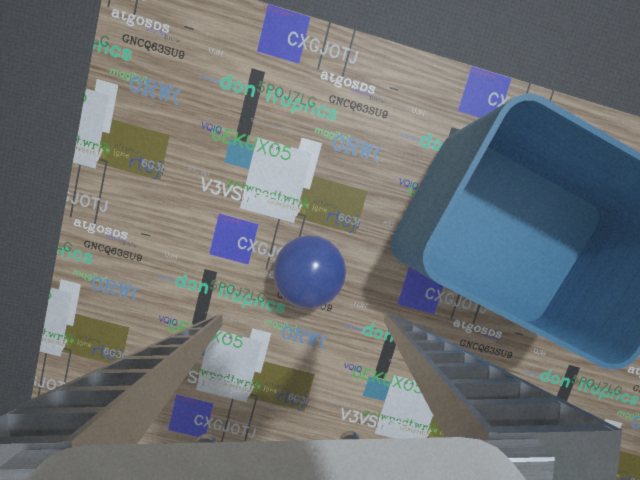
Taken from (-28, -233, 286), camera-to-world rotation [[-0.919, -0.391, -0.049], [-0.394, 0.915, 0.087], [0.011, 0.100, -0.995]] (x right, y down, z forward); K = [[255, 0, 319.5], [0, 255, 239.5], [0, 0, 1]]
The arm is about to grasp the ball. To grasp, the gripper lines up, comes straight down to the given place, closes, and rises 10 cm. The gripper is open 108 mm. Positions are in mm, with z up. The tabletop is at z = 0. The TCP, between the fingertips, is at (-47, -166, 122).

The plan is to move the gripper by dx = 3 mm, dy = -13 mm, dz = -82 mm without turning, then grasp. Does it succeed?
Yes.

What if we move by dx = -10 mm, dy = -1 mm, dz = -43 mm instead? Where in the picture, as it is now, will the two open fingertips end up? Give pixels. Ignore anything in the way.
(253, 302) and (382, 300)

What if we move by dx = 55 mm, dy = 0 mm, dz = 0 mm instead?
(143, 288) and (308, 285)

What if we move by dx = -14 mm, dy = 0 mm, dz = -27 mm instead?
(252, 312) and (391, 309)

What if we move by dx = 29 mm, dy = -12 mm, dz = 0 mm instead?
(186, 287) and (351, 284)

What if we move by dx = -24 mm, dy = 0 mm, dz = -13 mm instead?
(260, 324) and (409, 321)

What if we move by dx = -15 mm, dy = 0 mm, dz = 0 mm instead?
(243, 328) and (404, 325)

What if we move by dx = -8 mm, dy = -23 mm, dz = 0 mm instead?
(245, 293) and (408, 291)

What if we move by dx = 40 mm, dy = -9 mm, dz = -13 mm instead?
(181, 279) and (334, 277)
